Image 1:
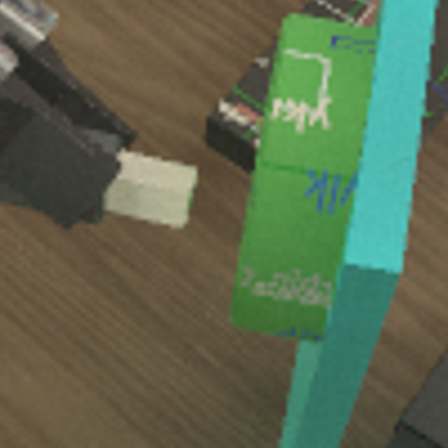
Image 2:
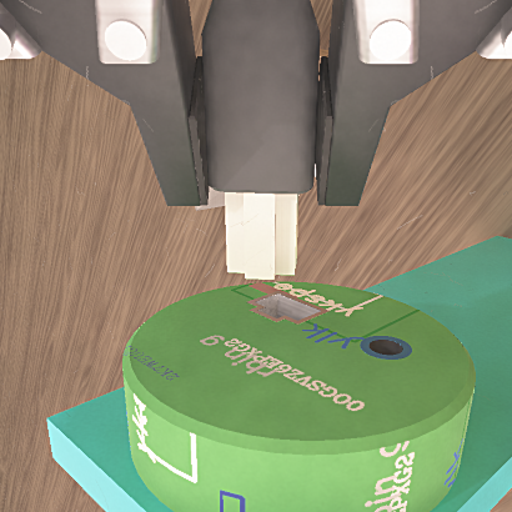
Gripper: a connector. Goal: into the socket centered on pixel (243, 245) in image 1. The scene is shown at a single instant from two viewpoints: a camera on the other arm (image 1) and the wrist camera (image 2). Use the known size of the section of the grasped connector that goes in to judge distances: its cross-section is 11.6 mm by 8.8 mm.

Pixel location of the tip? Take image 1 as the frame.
[190, 200]

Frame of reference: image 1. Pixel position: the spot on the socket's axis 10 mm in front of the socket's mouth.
[191, 236]

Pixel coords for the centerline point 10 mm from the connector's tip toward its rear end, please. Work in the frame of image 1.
[137, 187]

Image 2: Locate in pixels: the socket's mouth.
[287, 306]

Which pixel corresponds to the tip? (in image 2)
[262, 267]

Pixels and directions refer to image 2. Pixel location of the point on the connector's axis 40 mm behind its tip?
[262, 9]

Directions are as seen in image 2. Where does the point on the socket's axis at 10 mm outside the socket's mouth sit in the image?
[289, 258]

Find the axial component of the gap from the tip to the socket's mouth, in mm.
11.0 mm

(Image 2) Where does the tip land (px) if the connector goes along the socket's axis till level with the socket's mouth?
[261, 324]

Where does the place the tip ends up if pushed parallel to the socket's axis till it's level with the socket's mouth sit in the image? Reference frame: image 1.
[249, 211]

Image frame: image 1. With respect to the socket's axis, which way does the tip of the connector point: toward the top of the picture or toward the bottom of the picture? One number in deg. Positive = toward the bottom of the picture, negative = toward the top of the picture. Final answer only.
3

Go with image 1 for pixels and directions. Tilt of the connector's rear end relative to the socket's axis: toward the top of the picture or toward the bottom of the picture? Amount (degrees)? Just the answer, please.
Up, 3°

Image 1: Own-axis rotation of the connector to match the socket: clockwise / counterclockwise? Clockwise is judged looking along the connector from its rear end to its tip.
Clockwise

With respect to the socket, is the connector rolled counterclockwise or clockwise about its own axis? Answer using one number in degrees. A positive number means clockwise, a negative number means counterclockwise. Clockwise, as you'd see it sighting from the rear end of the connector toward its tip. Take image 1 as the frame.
-40

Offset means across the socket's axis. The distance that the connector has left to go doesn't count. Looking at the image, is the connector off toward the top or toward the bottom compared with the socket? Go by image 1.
It's off toward the top of the image.

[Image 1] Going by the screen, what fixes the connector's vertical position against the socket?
Bring it lower

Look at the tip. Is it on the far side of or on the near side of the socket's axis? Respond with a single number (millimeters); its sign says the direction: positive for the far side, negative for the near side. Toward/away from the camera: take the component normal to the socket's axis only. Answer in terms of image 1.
-7.1

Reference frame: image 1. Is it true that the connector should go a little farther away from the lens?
Yes

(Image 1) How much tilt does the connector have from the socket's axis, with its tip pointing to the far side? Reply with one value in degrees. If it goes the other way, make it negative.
2

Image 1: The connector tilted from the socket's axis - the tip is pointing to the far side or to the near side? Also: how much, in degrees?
Far side, 2°
